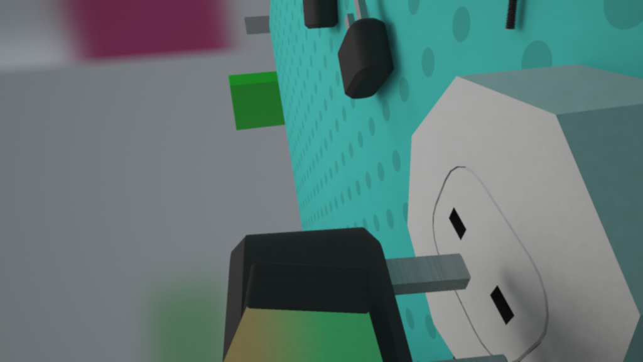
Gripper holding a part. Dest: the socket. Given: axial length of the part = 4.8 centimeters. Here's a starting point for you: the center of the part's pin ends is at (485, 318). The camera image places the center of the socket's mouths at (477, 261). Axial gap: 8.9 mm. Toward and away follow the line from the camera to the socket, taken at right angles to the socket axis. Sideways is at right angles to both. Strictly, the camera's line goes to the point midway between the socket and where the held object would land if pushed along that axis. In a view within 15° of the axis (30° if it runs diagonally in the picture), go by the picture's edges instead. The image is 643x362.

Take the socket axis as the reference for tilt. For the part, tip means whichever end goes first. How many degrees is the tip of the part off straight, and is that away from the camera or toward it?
3.3°, toward the camera
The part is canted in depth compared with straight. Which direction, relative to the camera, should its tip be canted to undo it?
Away from the camera
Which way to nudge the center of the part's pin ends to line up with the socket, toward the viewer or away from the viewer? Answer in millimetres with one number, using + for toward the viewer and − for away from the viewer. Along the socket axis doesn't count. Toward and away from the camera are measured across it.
-12
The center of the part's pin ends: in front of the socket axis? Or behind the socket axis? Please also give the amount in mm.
12 mm in front
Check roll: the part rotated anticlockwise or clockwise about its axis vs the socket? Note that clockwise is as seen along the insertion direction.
anticlockwise
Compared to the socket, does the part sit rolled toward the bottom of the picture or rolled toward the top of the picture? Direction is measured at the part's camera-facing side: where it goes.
up
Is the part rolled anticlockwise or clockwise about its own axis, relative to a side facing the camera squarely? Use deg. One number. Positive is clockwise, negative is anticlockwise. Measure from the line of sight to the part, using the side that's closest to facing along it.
-27.1
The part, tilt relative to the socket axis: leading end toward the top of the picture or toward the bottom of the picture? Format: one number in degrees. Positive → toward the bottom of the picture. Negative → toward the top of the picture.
6.4
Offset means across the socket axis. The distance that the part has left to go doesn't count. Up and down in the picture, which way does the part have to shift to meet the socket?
Up
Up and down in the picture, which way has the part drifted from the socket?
Down
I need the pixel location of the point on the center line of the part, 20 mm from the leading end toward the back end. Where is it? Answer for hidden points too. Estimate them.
(383, 328)
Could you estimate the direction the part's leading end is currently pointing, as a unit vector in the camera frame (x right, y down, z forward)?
[0.99, -0.05, 0.10]
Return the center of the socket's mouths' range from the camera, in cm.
10.5 cm
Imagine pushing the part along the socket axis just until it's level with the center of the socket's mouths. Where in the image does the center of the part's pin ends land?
(525, 309)
